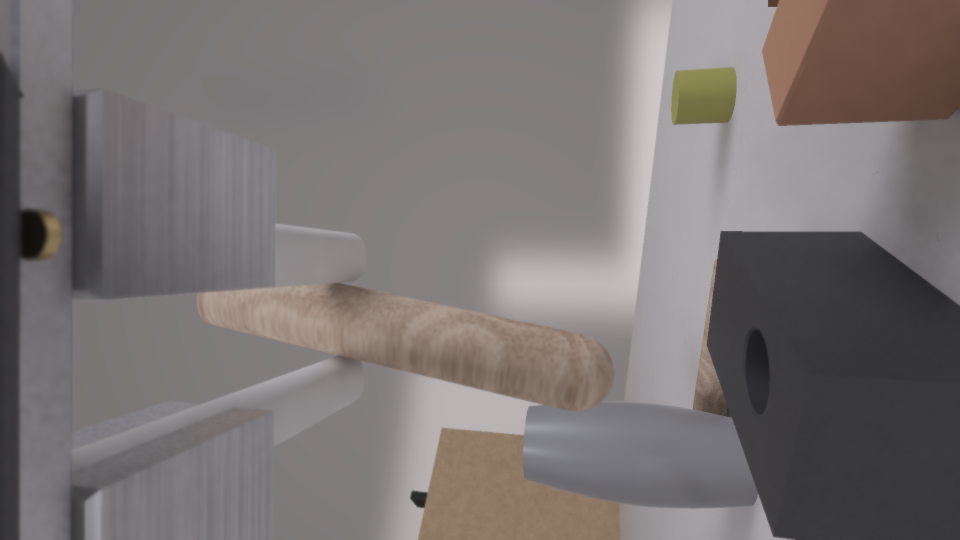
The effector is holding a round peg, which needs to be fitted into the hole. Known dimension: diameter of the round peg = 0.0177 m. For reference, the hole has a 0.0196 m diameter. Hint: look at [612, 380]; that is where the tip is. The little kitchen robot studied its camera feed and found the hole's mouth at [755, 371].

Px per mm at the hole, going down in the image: 4.4
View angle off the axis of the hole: 74 degrees
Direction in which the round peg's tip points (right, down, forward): [0.96, 0.18, -0.21]
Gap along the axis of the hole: 32.6 mm
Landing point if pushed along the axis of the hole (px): [771, 390]
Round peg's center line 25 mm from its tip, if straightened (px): [504, 373]

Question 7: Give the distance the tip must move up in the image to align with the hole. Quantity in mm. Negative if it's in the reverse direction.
4.0

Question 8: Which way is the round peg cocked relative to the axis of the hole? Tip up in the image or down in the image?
Down

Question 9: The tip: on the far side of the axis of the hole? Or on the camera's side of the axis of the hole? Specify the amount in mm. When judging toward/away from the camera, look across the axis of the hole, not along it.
10.7 mm to the camera's side

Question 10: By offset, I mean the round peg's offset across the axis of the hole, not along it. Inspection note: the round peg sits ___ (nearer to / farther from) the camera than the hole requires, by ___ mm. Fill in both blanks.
Nearer to, 10.7 mm

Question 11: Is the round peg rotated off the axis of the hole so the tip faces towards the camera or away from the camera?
Away

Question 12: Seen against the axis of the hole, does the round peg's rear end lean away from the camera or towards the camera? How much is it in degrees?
2 degrees towards
